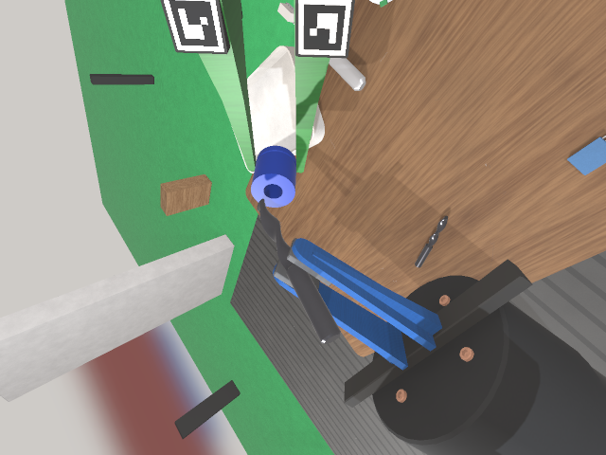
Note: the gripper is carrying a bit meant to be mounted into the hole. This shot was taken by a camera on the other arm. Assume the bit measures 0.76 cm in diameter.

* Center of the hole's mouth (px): (273,191)
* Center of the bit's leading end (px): (260,204)
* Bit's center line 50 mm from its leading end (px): (309,295)
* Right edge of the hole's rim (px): (282,193)
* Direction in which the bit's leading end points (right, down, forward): [-0.43, -0.71, 0.56]
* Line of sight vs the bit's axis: 48°
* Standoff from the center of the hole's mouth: 9.0 mm
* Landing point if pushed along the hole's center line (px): (262,191)
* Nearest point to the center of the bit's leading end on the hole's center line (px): (271,204)
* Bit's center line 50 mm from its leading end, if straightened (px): (244,304)
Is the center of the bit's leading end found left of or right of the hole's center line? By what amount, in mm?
Left, 4.7 mm
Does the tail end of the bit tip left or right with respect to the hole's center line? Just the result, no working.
Right
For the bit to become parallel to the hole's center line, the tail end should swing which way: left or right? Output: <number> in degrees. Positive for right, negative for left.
-27
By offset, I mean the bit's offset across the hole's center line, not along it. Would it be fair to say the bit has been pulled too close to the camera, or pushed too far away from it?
pushed
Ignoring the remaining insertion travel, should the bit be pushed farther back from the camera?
No.
